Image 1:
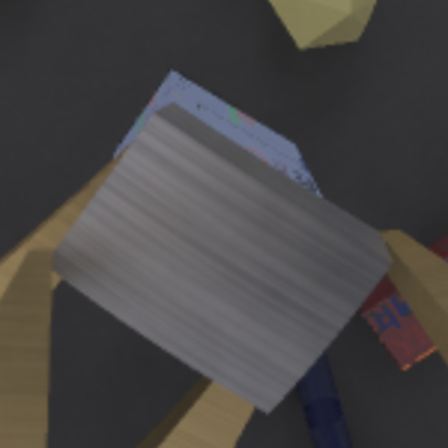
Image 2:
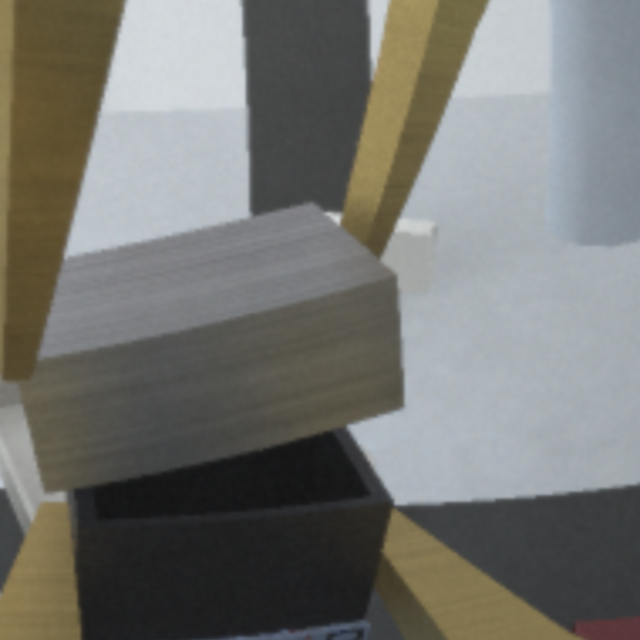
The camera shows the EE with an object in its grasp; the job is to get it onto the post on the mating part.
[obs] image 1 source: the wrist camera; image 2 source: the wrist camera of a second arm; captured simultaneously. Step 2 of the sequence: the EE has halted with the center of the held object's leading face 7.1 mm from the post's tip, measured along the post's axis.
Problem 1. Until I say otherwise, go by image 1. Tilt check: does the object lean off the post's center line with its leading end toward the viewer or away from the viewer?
Away
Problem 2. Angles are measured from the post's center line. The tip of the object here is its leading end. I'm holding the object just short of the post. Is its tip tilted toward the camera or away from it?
Away from the camera.
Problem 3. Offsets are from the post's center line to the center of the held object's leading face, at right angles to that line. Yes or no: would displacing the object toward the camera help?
No
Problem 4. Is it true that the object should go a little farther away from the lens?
Yes
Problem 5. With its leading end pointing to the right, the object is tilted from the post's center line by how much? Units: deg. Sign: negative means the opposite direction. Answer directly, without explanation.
8
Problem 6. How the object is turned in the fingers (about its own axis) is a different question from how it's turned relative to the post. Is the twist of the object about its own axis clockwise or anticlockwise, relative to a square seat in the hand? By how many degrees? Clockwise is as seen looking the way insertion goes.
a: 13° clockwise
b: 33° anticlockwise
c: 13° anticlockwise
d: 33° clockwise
d
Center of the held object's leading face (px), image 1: (226, 240)
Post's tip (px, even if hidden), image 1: (215, 252)
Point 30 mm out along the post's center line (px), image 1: (221, 327)
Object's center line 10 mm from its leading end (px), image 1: (219, 256)
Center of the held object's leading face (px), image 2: (205, 396)
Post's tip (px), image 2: (221, 460)
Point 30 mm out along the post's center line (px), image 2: (240, 252)
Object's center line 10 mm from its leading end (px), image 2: (195, 332)
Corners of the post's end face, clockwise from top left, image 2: (67, 416), (330, 401), (394, 500), (77, 528)
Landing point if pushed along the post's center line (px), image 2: (201, 440)
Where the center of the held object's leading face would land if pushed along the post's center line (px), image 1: (224, 226)
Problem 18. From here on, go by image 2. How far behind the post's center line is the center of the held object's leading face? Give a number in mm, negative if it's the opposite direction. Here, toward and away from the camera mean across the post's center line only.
5
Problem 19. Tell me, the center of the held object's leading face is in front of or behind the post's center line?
Behind
